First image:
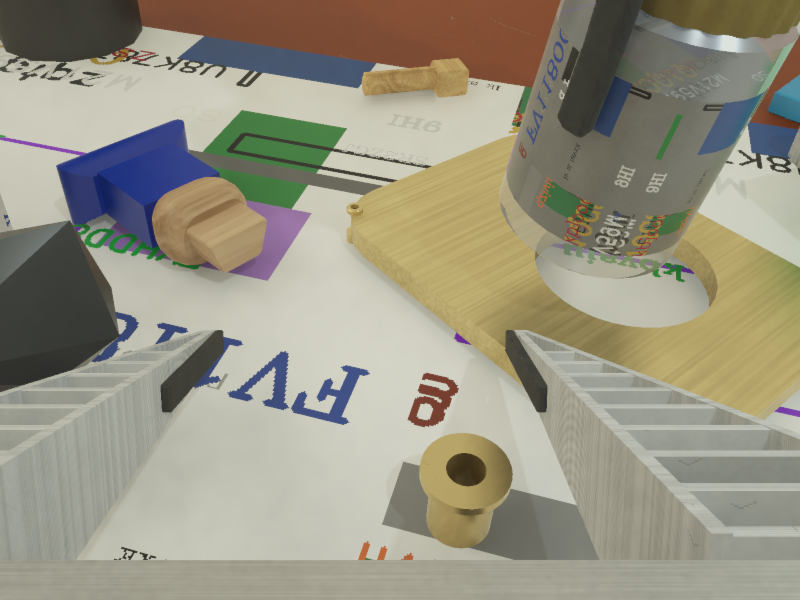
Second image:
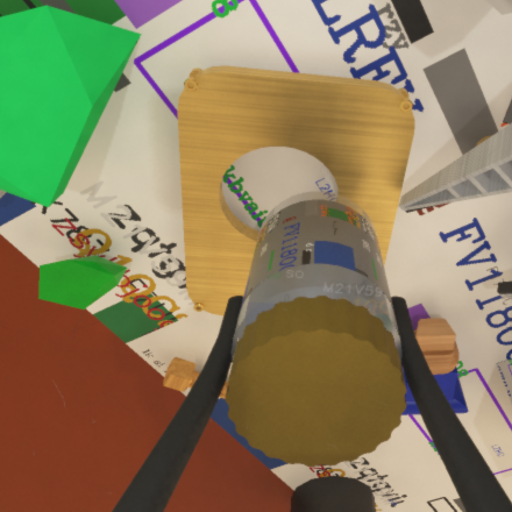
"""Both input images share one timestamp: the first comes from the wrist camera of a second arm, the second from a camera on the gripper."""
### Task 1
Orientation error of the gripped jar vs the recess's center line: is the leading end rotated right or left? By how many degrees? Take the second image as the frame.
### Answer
1° right
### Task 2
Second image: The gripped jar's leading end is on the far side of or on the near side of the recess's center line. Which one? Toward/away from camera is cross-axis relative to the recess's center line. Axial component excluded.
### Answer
far side
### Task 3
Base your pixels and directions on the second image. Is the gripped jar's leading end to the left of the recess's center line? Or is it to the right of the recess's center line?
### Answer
right
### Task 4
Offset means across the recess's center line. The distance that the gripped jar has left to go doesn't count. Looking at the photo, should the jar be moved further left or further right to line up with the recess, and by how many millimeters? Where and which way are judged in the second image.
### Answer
Further left, 16 mm
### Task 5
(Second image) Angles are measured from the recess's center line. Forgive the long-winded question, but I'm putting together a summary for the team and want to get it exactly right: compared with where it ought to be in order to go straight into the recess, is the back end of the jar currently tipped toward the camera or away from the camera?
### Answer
Toward
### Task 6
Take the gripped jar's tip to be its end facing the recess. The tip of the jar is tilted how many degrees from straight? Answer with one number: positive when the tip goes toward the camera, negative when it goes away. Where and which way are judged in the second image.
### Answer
-9°
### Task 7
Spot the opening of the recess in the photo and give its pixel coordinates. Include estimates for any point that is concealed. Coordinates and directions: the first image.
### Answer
(624, 266)
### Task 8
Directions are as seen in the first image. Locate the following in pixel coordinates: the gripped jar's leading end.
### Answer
(585, 219)
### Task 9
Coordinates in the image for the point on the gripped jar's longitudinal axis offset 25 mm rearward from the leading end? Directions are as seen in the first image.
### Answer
(621, 136)
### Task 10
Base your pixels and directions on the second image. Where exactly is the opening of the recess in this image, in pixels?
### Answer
(279, 199)
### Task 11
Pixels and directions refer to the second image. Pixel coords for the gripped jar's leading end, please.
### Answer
(317, 242)
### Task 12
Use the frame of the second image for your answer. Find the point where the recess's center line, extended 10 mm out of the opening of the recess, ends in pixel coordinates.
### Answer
(277, 213)
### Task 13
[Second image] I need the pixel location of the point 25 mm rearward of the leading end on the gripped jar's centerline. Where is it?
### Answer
(317, 281)
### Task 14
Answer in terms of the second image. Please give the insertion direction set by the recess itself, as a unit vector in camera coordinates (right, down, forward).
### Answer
[-0.02, -0.50, 0.87]
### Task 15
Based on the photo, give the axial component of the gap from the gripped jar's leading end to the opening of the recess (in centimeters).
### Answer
1.9
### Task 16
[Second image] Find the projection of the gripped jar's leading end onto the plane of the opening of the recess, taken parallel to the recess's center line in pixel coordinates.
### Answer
(317, 212)
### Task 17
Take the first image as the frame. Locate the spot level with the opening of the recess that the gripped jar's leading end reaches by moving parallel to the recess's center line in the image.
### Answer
(570, 279)
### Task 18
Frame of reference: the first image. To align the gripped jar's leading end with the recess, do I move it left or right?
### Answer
right
